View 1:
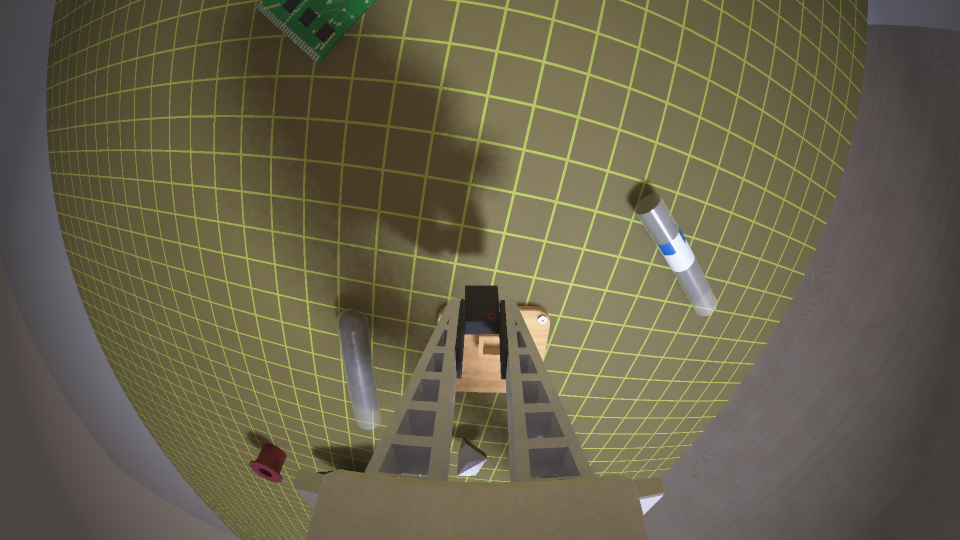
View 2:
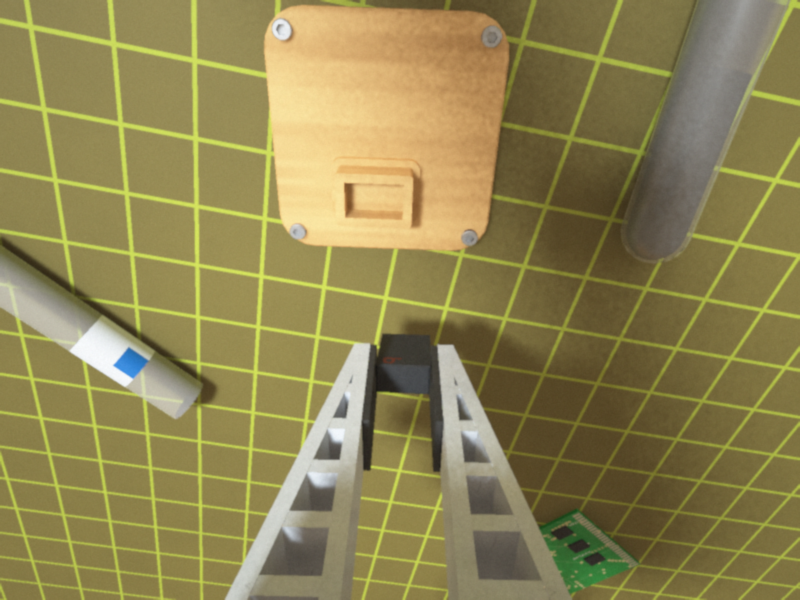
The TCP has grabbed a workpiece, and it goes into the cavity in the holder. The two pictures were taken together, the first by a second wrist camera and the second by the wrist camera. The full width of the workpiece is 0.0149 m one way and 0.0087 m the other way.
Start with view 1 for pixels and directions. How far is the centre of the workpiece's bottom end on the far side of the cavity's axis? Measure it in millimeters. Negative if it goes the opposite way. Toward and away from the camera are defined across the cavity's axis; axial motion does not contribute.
-43.7
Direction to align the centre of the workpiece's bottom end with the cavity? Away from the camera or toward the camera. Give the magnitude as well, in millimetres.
43.7 mm away
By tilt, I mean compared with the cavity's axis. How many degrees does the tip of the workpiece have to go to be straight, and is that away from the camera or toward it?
13°, away from the camera
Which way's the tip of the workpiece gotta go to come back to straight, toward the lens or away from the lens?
Away
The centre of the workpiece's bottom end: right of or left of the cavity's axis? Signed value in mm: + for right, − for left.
-7.9
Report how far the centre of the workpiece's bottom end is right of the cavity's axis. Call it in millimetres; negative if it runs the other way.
-7.9
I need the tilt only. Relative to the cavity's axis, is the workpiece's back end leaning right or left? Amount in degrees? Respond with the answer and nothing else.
1° right
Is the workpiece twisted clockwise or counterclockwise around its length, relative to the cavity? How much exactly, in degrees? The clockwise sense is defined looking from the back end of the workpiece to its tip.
1° counterclockwise
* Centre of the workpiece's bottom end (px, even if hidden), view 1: x=481, y=291
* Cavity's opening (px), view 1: x=498, y=347
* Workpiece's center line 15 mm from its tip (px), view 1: x=482, y=315
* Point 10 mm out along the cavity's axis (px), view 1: x=498, y=359
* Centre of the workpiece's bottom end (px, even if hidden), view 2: x=405, y=346
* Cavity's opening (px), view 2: x=373, y=201
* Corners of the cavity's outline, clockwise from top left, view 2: x=343, y=182, x=403, y=184, x=402, y=220, x=344, y=217
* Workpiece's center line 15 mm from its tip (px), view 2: x=403, y=367
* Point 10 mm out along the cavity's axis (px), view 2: x=371, y=215
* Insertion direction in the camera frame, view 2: [0.02, -0.53, 0.85]
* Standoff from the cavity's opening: 11.2 mm
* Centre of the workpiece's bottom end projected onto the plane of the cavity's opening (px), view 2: x=406, y=326
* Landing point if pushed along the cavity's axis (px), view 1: x=481, y=280
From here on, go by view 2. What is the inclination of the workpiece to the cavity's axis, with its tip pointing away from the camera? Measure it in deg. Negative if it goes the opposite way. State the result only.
13
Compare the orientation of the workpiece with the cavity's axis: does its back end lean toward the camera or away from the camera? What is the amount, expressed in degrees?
13° toward
